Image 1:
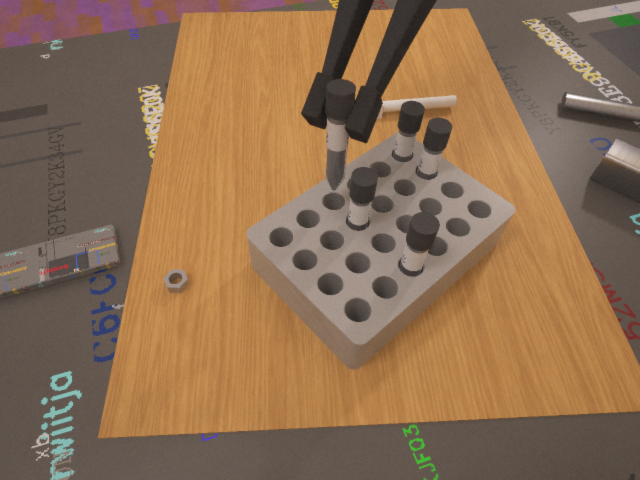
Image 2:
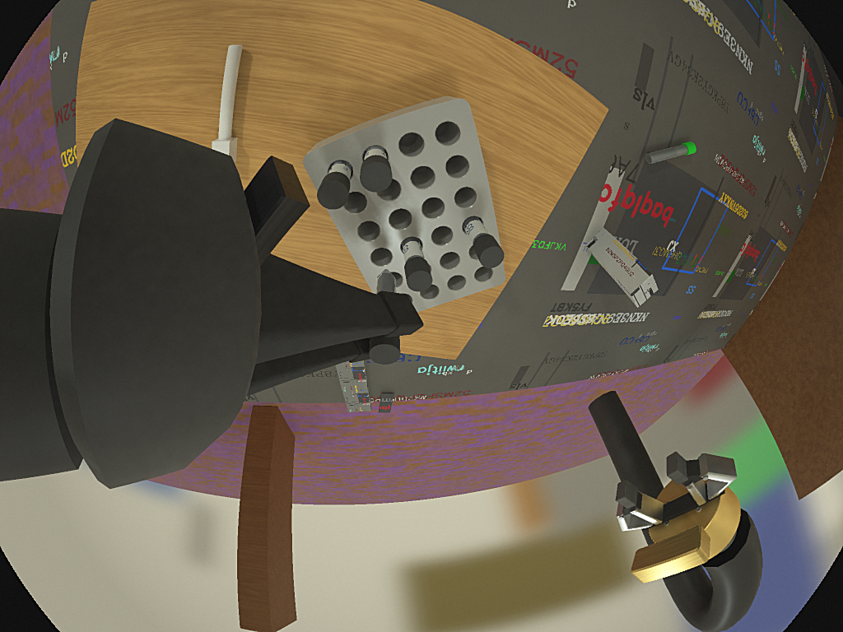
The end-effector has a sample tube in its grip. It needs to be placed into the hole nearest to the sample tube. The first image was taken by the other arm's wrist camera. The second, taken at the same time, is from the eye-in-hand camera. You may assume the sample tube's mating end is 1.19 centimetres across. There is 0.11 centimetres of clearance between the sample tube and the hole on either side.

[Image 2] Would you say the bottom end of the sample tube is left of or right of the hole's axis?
Right

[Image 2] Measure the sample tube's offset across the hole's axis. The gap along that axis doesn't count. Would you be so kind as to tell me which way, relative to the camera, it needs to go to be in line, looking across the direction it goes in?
Toward the camera
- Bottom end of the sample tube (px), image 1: (333,189)
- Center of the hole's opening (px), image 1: (333,200)
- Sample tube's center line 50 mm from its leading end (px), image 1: (338,118)
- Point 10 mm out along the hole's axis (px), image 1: (334,189)
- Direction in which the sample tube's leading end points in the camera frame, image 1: [-0.01, 0.65, 0.76]
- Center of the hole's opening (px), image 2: (381,257)
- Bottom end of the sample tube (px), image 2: (386,271)
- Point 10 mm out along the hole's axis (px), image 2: (382,265)
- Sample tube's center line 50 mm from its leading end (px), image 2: (385,327)
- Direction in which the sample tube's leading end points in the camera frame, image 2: [-0.08, -0.67, 0.74]
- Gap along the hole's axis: 13 mm
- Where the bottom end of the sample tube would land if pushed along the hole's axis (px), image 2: (385,259)
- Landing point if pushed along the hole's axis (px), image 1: (332,204)

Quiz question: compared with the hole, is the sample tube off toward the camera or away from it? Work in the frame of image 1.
Toward it
